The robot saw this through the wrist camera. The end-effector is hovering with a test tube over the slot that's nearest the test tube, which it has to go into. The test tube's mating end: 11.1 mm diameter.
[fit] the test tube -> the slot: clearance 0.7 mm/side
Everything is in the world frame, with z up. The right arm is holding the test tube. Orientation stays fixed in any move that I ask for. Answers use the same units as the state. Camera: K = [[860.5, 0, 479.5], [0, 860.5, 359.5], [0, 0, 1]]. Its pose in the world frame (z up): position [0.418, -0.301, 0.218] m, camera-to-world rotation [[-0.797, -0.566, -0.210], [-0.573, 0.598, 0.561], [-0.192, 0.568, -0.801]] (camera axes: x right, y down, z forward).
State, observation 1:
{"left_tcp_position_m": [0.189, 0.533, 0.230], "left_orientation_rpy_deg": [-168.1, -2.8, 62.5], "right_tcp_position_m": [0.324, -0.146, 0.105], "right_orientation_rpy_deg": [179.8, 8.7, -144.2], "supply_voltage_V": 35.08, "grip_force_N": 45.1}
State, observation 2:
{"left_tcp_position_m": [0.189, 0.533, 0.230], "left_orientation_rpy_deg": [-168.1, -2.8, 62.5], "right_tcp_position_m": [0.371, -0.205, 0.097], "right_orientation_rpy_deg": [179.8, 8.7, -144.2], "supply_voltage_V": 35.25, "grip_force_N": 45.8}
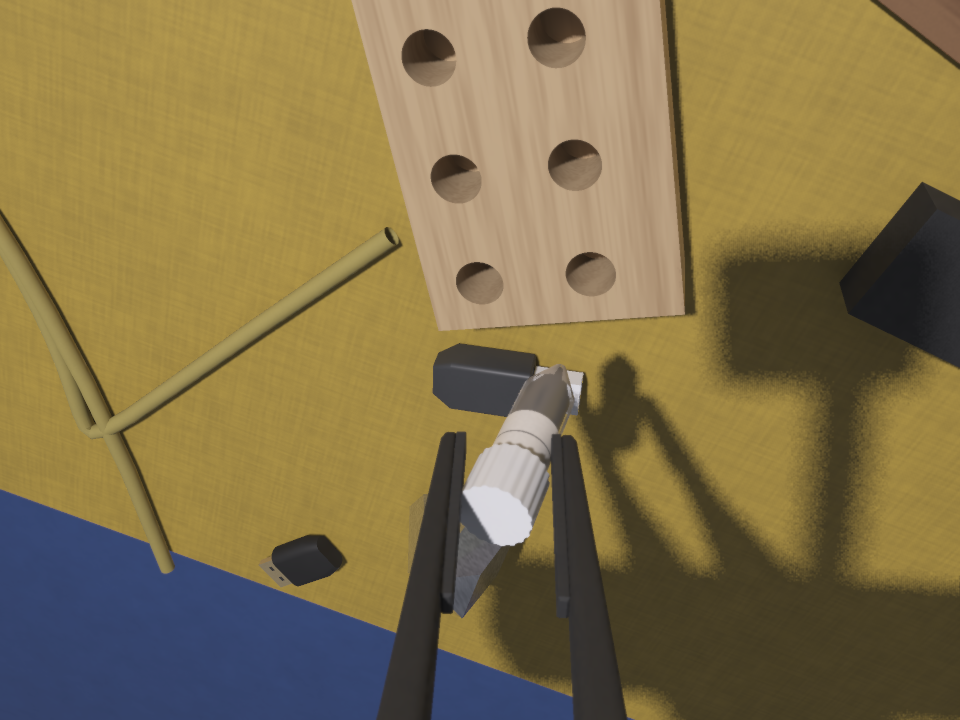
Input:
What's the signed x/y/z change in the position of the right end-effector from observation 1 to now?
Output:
[0.047, -0.059, -0.008]
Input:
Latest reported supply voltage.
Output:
35.25 V
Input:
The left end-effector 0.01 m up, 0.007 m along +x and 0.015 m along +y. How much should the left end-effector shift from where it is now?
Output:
[0.007, 0.015, 0.010]
